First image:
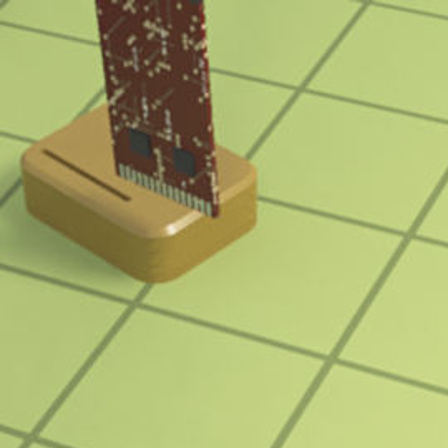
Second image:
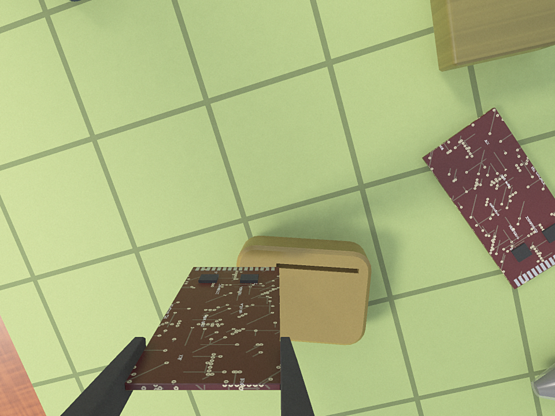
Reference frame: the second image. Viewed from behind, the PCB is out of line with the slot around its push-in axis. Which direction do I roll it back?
Clockwise
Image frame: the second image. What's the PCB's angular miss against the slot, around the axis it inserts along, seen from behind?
3 degrees counterclockwise
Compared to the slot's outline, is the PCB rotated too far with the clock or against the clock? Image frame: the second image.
against
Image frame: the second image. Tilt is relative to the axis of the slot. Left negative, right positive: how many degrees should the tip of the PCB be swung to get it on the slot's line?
4°
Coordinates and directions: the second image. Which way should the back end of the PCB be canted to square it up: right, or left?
It should be canted left.
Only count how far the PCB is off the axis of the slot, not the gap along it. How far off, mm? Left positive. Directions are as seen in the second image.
30.7 mm
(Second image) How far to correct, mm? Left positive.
-30.7 mm
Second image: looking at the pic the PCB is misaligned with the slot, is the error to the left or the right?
to the left
